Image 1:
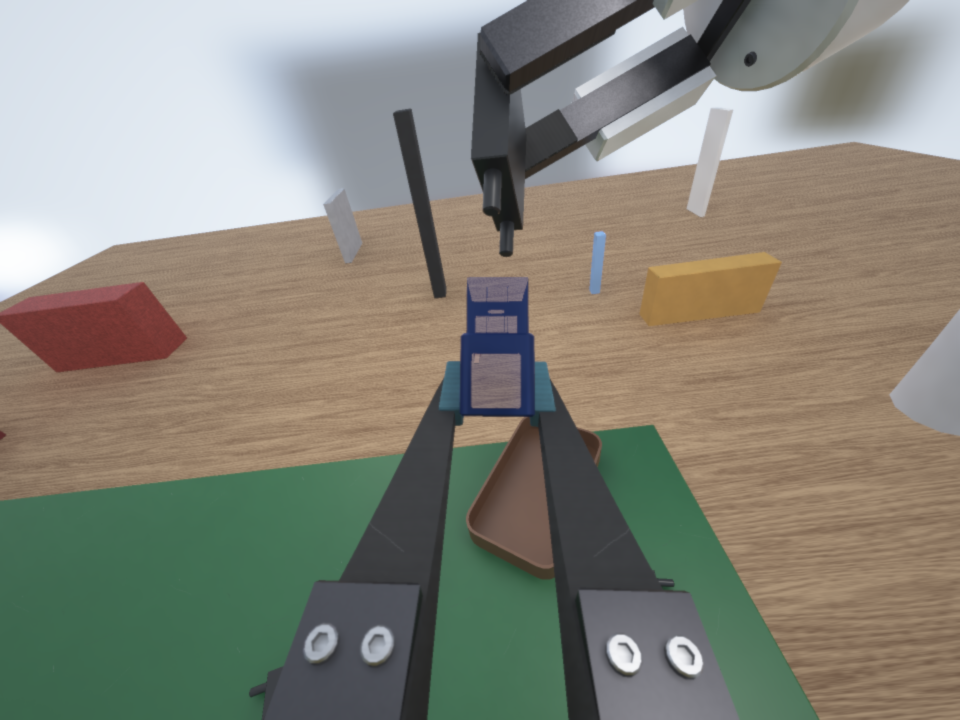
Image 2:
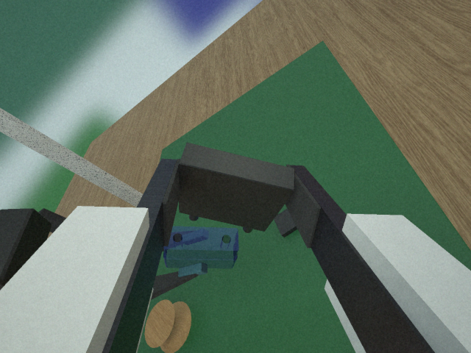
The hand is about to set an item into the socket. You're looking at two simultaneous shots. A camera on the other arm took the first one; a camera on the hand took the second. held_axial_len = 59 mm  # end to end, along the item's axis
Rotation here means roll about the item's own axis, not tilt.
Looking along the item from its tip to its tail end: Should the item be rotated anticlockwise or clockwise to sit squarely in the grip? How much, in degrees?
Clockwise, 11°
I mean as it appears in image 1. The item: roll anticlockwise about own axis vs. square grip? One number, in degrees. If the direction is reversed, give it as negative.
11
